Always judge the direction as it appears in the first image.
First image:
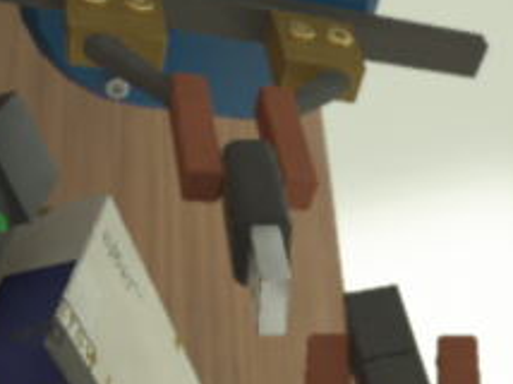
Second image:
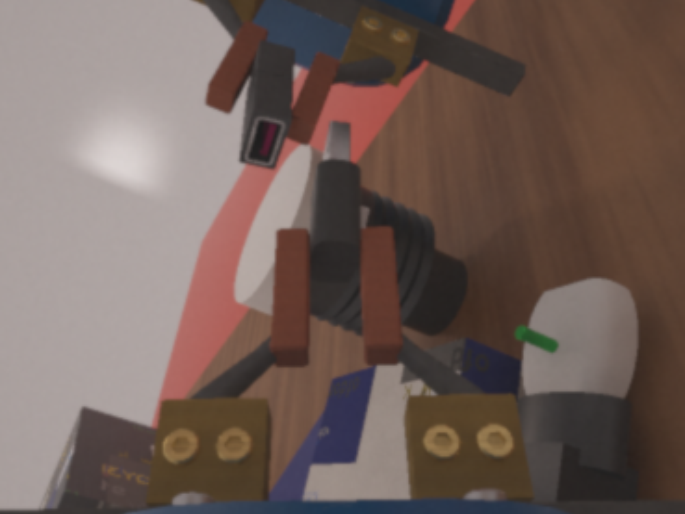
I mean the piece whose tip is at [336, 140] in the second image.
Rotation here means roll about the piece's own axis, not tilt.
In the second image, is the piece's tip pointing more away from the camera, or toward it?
Away
